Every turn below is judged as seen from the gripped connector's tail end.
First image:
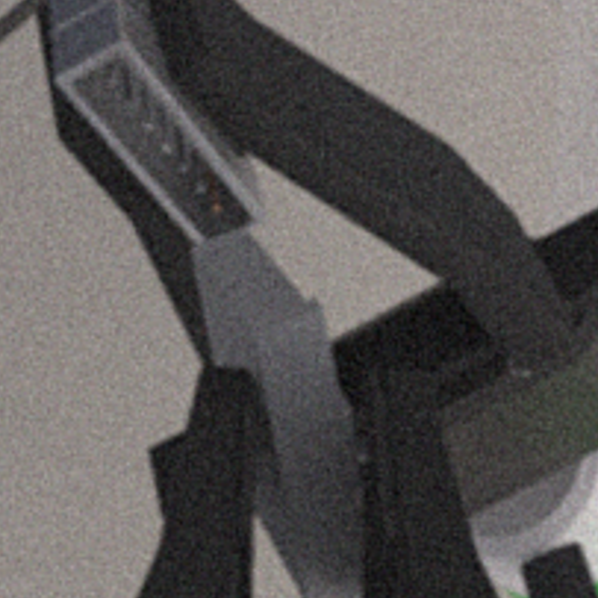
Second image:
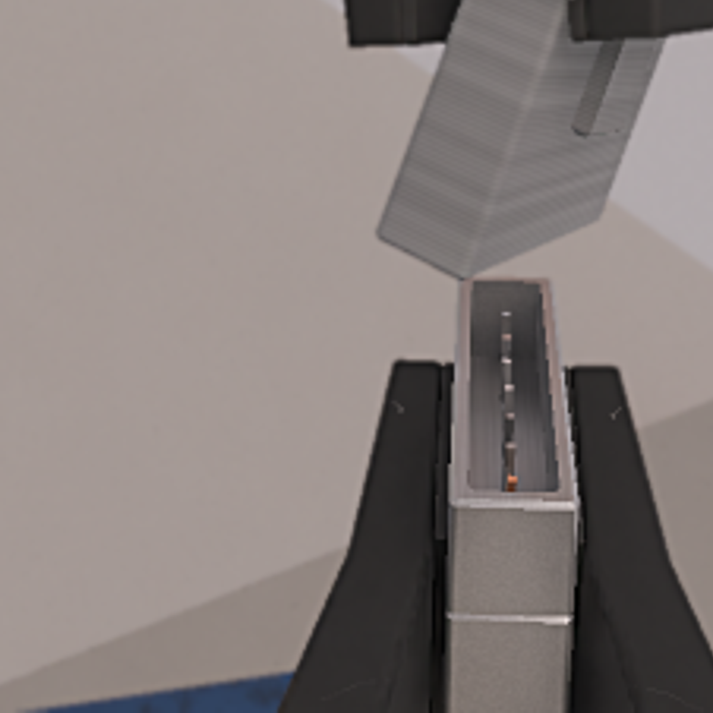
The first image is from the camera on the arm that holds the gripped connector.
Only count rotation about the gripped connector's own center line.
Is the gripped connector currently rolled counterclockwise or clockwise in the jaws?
Counterclockwise
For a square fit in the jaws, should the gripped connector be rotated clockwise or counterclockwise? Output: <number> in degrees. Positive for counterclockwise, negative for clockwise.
-12
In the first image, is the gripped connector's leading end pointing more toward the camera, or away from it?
Away
